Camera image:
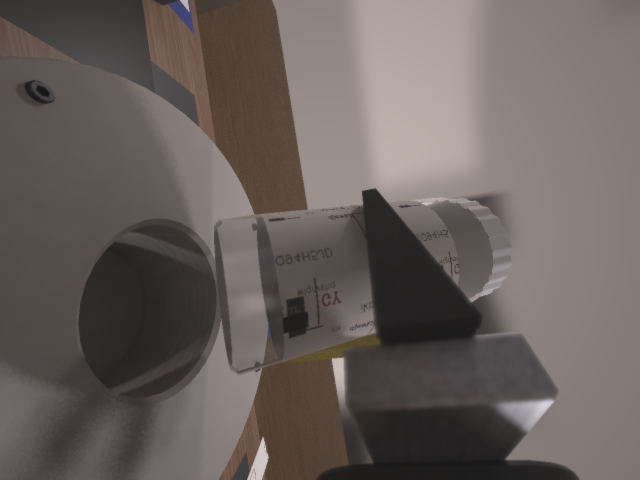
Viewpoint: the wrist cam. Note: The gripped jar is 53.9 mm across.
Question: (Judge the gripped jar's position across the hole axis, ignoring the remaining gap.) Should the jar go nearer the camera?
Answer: Yes
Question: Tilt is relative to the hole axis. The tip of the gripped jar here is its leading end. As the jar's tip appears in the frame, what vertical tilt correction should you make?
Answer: Tip tilted up
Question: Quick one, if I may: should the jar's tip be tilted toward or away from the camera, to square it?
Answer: Away
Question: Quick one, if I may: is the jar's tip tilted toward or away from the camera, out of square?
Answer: Toward
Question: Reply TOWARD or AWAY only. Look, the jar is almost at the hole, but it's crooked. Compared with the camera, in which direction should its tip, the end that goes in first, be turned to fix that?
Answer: AWAY
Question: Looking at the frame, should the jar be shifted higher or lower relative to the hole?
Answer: Lower
